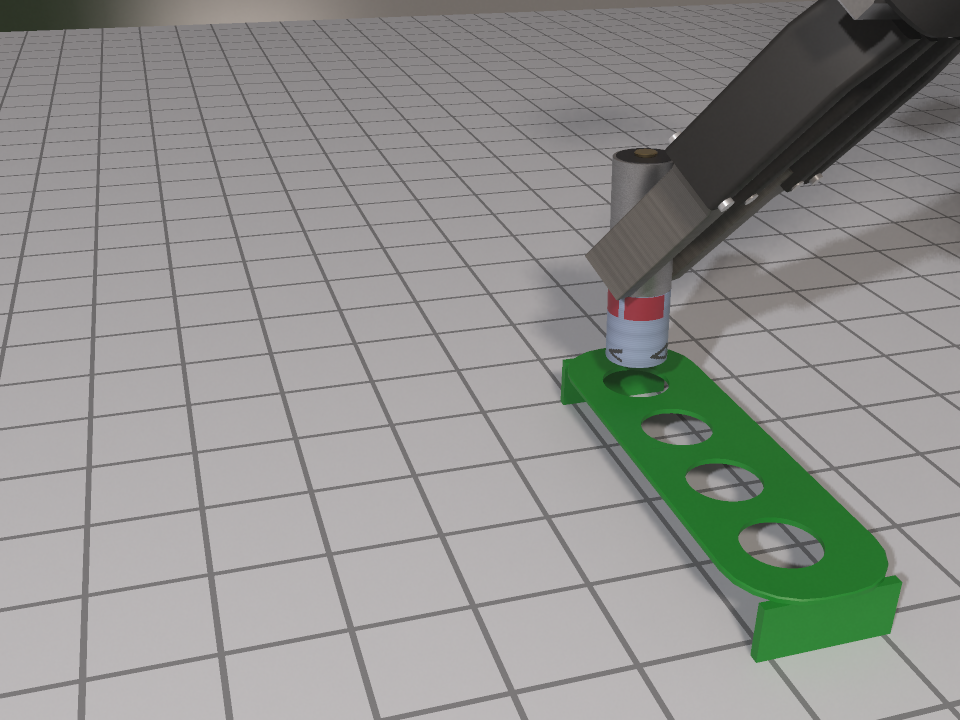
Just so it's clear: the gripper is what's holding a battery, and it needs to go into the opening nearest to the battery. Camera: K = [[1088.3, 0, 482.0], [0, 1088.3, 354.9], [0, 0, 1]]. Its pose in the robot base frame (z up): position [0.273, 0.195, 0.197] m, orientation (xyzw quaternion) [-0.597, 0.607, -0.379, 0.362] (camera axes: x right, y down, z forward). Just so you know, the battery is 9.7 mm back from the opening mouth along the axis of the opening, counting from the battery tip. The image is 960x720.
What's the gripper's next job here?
It's lined up and straight, so slide it straight in.

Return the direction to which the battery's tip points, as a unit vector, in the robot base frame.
[-0.04, -0.03, -1.00]

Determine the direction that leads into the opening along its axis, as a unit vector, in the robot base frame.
[0.00, 0.00, -1.00]
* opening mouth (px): (635,381)
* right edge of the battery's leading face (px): (667,357)
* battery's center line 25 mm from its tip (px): (639,287)
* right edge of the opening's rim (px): (669,384)
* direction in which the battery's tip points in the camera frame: [0.02, 0.91, 0.42]
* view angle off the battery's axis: 65°
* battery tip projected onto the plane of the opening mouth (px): (634,380)
